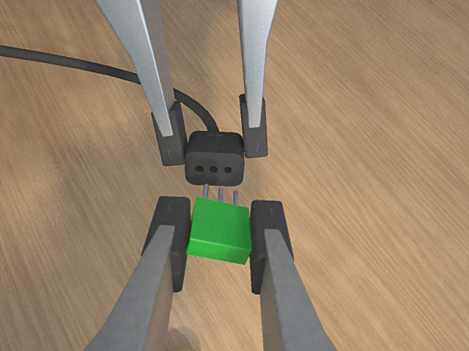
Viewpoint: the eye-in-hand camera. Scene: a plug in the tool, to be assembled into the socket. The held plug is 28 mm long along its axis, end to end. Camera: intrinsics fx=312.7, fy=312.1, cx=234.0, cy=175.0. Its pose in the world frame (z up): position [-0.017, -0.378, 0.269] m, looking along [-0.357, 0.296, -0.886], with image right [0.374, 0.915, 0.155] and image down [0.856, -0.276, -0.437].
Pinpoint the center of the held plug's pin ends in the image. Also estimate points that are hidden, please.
[221, 189]
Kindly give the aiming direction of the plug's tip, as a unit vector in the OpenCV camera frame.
[-0.01, -0.55, 0.83]
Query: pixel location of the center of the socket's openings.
[213, 169]
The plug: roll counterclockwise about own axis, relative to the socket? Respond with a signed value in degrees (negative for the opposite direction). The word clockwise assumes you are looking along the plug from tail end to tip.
-12.3
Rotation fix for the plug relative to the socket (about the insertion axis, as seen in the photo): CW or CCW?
CCW
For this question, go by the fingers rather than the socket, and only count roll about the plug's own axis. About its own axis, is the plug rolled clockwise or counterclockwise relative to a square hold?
clockwise
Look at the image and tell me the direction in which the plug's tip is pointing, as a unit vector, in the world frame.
[-0.78, 0.39, -0.50]
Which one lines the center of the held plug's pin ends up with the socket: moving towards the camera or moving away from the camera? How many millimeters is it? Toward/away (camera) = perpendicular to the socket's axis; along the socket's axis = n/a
towards, 0.2 mm
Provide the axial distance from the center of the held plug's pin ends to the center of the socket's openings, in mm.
11.0 mm
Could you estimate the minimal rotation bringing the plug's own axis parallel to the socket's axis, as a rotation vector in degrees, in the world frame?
[1, 2, 0]
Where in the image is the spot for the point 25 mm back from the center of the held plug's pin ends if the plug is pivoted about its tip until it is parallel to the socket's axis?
[219, 247]
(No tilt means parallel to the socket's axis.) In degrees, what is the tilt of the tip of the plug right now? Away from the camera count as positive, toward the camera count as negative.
+1.9°
